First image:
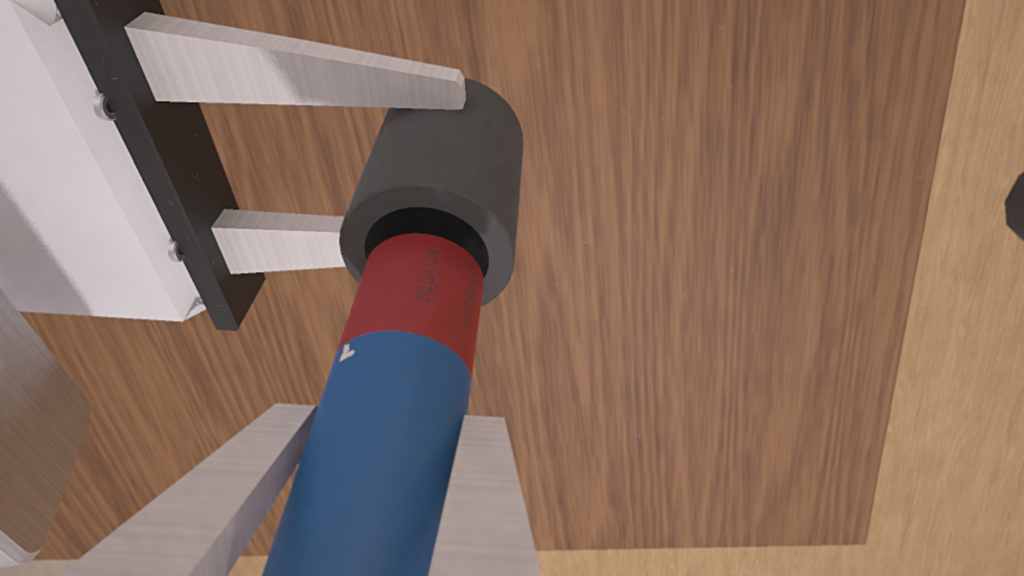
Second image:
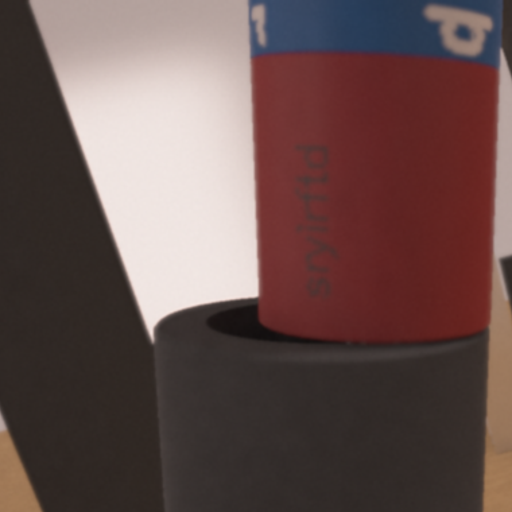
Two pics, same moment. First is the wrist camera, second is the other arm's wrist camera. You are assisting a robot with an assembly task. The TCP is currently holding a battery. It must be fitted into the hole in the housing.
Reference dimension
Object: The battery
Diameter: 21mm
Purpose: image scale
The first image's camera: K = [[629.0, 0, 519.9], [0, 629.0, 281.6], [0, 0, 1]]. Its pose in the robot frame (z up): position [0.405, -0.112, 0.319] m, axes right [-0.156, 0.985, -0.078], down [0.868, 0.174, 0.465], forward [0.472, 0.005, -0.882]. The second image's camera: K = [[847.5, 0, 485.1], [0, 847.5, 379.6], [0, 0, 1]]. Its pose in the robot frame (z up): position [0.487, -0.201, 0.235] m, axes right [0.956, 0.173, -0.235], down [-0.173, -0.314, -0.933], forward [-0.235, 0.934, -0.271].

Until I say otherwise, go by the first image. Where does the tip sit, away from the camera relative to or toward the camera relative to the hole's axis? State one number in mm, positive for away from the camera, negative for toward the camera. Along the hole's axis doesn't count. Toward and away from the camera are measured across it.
4.9
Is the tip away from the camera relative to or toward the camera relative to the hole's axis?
Away
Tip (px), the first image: (425, 278)
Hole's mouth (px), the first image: (427, 257)
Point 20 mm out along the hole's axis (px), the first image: (406, 344)
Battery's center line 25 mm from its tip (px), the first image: (399, 392)
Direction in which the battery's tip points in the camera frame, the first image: [0.04, -0.69, 0.73]
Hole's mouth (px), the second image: (327, 319)
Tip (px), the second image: (377, 321)
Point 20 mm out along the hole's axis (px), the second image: (323, 93)
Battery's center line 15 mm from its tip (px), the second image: (377, 152)
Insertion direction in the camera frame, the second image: [-0.03, 0.97, 0.25]
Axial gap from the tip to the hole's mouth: 0.1 mm
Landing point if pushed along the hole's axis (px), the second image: (377, 323)
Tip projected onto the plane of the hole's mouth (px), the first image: (425, 277)
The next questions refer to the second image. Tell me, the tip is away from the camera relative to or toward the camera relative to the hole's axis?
Toward
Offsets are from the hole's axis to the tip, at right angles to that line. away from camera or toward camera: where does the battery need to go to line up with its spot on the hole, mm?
away from camera, 1.7 mm
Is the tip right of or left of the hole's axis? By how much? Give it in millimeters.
4.6 mm right
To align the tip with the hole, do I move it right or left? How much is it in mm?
4.6 mm left
